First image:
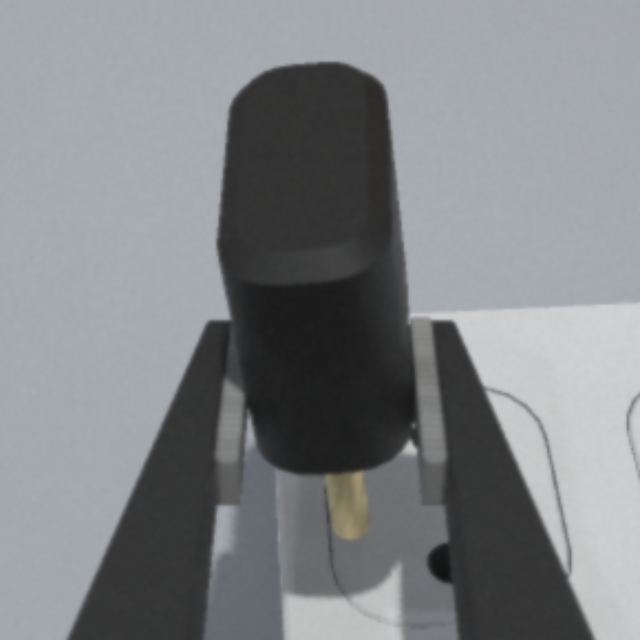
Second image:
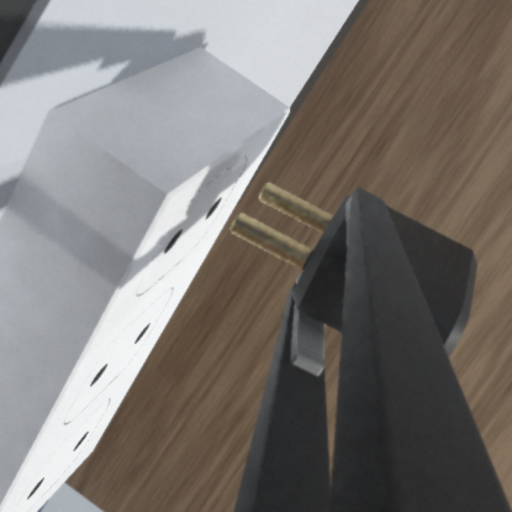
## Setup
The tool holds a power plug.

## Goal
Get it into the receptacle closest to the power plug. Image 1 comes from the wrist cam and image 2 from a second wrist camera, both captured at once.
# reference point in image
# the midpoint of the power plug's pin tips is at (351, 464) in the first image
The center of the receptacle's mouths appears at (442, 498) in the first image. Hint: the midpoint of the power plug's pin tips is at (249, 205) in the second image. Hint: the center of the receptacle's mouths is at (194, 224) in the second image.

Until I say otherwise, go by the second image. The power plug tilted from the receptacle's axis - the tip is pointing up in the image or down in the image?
Down

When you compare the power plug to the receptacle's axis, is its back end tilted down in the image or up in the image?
Up

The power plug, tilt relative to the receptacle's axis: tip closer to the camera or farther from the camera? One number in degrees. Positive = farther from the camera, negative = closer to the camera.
-0.5

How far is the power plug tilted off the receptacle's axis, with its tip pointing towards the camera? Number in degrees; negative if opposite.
0.5

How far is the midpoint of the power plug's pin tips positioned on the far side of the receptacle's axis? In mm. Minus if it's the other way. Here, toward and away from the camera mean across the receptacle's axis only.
-6

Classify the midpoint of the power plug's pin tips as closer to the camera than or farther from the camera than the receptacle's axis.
Closer

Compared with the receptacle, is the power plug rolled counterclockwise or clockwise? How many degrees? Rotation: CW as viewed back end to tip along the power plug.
3.7° clockwise
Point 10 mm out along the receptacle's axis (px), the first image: (446, 446)
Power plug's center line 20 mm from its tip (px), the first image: (332, 343)
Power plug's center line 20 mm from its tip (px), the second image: (337, 250)
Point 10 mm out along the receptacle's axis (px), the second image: (233, 251)
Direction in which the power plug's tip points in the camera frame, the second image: [-0.89, -0.45, 0.07]
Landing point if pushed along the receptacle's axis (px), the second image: (217, 183)
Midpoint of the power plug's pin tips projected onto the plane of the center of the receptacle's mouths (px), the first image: (350, 505)

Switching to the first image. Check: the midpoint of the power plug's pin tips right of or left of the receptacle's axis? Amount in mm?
11 mm left

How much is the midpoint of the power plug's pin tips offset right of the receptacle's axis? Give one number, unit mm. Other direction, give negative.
-11

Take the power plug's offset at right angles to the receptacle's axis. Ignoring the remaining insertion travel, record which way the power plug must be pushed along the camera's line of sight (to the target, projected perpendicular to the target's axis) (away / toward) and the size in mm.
Away, 2 mm
